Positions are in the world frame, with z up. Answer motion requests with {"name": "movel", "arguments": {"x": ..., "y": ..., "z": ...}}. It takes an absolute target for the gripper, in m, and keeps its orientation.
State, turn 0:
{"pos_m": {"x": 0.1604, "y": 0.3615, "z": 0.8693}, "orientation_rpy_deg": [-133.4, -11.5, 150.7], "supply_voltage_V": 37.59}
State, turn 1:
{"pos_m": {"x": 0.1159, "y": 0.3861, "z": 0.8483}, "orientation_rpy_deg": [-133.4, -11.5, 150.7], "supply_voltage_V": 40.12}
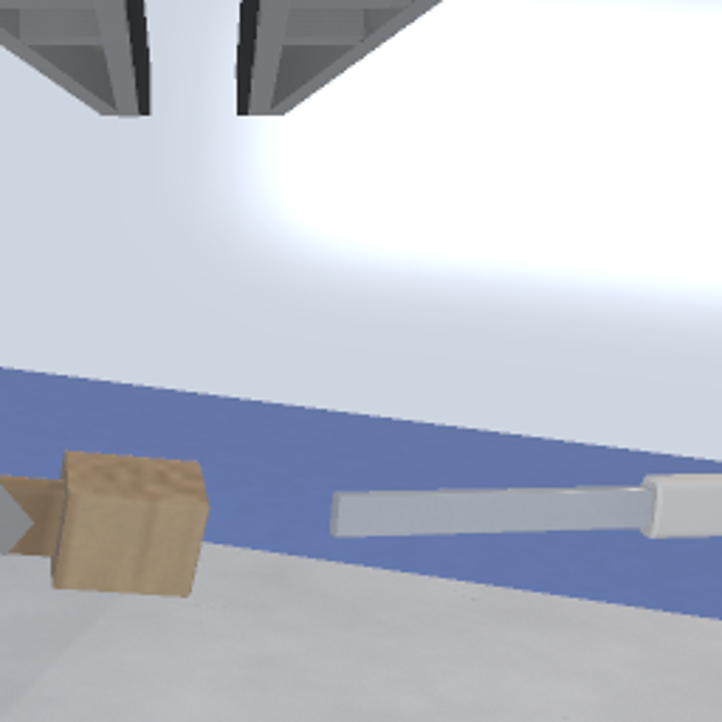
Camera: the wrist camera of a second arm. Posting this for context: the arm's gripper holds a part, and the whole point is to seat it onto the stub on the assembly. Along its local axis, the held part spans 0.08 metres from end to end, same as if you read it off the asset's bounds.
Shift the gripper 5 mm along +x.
{"name": "movel", "arguments": {"x": 0.1209, "y": 0.3861, "z": 0.8483}}
